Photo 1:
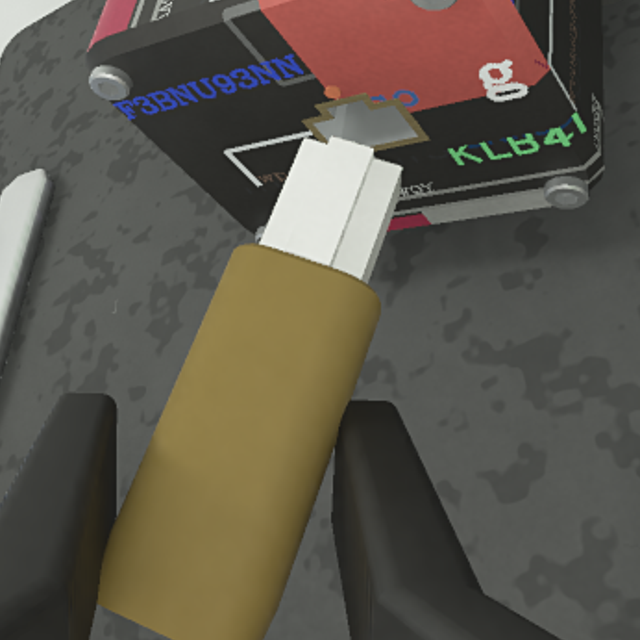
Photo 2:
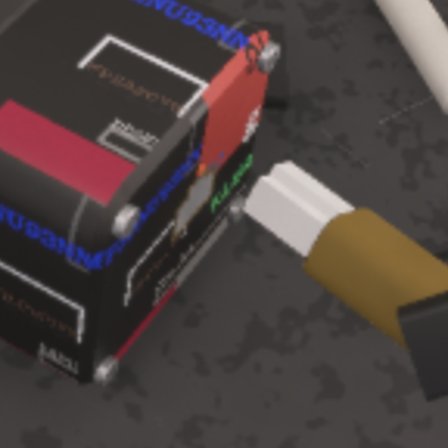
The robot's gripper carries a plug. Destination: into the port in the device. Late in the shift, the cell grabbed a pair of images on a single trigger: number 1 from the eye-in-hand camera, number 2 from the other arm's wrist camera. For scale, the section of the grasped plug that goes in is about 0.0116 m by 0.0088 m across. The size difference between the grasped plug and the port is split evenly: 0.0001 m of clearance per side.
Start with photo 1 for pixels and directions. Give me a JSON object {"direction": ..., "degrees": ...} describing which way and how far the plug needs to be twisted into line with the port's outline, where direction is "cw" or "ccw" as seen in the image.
{"direction": "ccw", "degrees": 30}
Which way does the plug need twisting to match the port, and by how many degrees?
Counterclockwise, 30°
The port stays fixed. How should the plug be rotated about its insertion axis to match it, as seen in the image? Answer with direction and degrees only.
counterclockwise 30 degrees
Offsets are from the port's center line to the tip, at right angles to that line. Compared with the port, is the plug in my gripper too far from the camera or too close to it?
It's too close to the camera.
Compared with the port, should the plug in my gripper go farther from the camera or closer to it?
It should go farther from the camera.
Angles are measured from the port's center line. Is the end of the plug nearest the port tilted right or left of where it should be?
right
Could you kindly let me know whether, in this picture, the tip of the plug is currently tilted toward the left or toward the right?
The tip is tilted toward the right.
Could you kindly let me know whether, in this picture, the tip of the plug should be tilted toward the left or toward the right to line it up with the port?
The tip should be tilted toward the left.
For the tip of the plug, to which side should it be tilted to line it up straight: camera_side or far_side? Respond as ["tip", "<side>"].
["tip", "far_side"]
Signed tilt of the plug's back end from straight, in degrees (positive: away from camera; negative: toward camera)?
+7°
